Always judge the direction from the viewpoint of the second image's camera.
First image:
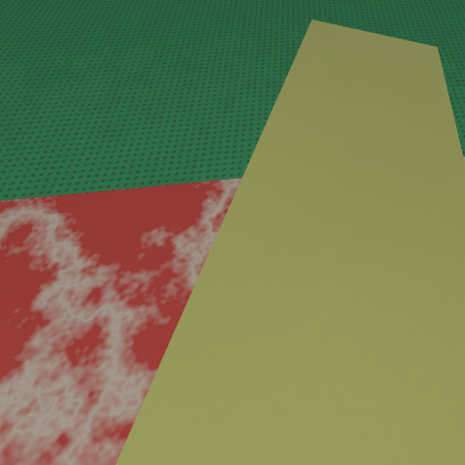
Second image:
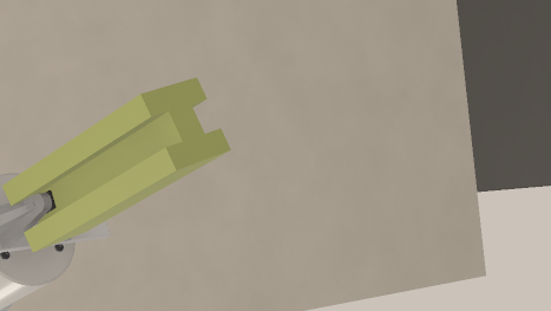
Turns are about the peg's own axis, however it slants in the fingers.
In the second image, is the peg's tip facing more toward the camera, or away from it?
toward

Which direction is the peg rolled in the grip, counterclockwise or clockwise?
counterclockwise
